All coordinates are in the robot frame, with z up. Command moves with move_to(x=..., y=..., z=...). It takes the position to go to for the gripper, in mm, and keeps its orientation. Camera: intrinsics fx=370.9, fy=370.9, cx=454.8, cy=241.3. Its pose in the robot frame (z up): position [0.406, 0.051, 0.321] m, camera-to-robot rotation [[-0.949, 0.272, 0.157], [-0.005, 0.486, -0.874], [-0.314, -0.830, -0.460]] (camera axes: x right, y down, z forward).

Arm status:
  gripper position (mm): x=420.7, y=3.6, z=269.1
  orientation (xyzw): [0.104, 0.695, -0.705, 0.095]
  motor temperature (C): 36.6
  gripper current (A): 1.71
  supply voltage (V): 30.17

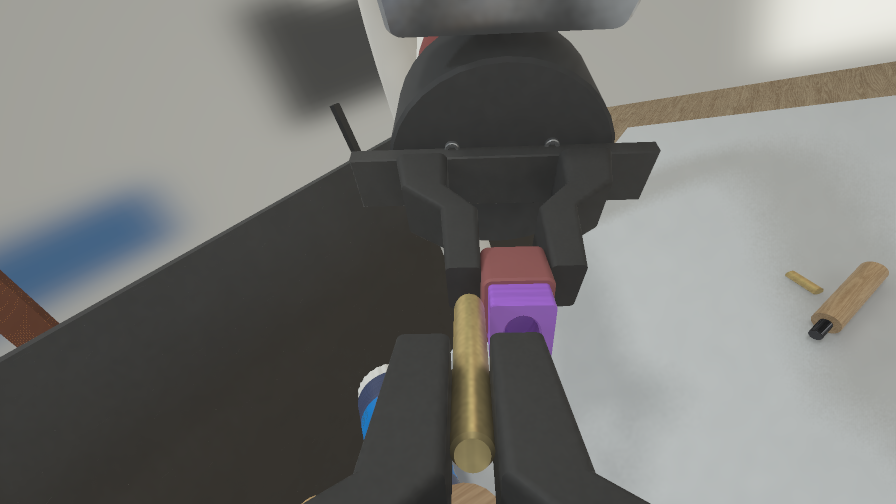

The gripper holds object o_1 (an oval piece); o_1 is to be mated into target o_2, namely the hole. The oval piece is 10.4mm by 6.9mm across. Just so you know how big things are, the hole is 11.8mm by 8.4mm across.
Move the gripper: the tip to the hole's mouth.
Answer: move_to(x=411.2, y=3.5, z=257.5)
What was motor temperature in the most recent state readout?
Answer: 36.6 C
